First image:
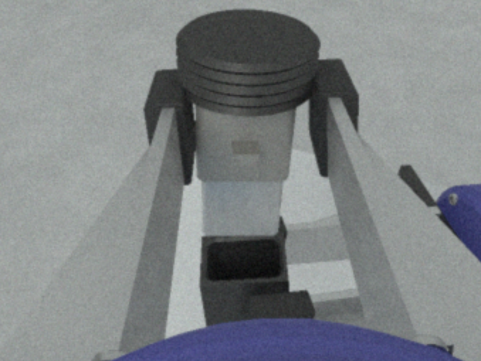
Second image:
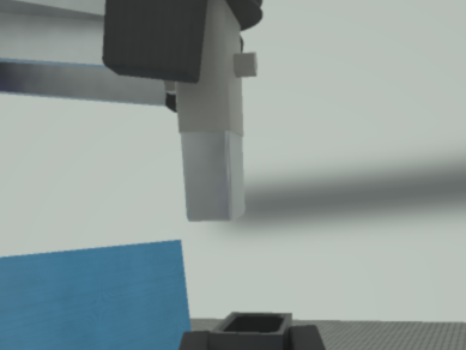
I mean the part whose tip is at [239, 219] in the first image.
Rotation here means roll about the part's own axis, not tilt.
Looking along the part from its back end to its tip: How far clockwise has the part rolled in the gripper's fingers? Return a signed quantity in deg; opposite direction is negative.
-1.0
